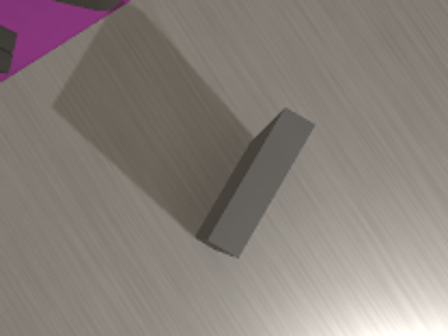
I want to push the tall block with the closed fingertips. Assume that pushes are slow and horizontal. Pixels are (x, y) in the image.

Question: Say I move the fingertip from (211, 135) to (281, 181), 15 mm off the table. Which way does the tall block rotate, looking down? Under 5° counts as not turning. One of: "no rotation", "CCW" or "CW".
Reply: CW
